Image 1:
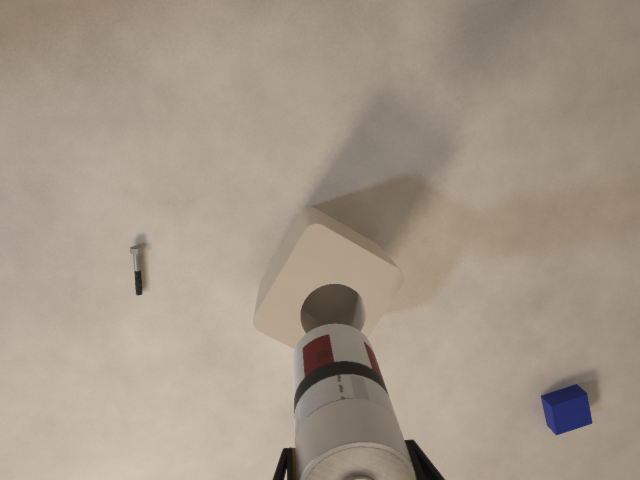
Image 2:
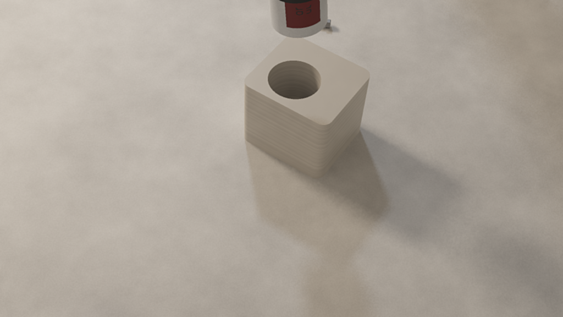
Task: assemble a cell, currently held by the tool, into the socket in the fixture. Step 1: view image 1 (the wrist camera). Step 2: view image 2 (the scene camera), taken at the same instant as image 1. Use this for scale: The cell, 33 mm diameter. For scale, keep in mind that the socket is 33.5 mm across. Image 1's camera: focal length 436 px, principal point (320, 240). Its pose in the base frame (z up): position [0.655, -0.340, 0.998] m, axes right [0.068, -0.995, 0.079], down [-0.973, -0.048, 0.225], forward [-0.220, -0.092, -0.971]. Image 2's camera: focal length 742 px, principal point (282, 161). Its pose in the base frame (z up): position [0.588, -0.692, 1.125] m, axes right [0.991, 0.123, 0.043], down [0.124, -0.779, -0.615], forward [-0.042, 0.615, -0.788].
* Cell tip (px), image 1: (333, 359)
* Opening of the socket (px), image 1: (333, 315)
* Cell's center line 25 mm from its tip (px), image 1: (340, 400)
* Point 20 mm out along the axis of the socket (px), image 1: (338, 332)
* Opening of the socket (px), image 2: (294, 79)
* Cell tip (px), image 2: (299, 19)
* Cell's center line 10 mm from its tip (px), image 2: (298, 5)
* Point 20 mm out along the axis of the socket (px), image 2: (296, 56)
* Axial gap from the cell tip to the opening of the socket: 44.5 mm
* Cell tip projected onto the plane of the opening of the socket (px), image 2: (294, 73)
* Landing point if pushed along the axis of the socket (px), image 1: (323, 315)
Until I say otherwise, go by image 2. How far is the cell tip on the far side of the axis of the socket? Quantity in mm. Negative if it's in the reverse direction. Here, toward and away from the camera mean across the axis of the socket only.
5.0
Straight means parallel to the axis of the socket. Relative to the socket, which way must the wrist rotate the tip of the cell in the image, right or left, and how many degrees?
Left, 6 degrees
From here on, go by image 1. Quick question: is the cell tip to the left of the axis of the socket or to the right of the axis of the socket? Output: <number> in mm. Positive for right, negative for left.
-4.9
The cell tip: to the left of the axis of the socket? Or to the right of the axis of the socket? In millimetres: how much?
4.9 mm left
